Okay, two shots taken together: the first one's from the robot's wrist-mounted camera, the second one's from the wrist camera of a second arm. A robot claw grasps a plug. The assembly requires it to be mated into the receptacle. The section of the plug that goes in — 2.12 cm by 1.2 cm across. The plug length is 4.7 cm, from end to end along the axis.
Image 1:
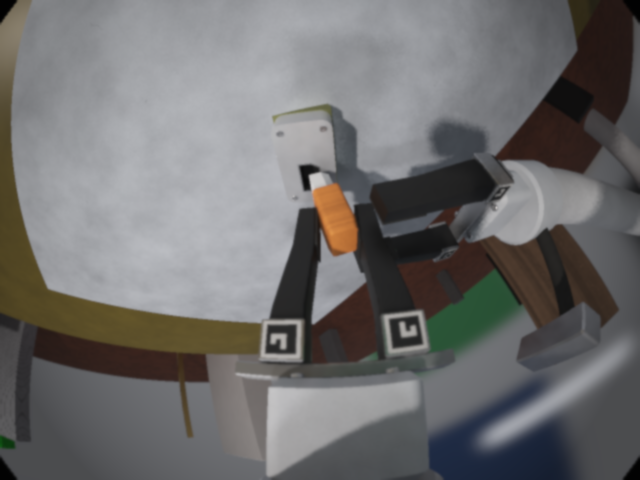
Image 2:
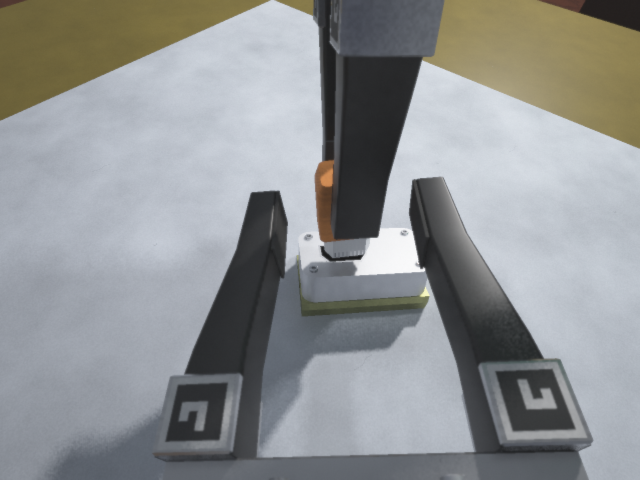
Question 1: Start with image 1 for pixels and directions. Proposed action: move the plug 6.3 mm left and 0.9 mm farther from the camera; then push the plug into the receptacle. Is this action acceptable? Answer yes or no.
No. Swing the plug's rear end 15.5 deg left and 3.2 deg closer to the camera, pivoting on its tip. Then make that move, and slide it straight in.
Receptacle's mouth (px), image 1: x=310, y=177
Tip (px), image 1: x=320, y=184
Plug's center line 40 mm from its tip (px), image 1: x=340, y=233
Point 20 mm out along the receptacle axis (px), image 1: x=310, y=197
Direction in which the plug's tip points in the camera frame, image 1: [-0.27, -0.79, 0.55]
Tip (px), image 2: x=346, y=246
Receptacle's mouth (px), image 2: x=343, y=252
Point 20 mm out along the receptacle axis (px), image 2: x=345, y=219
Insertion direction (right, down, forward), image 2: [-0.03, 0.80, 0.59]
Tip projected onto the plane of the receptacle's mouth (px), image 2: x=345, y=260
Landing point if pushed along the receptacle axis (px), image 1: x=320, y=176
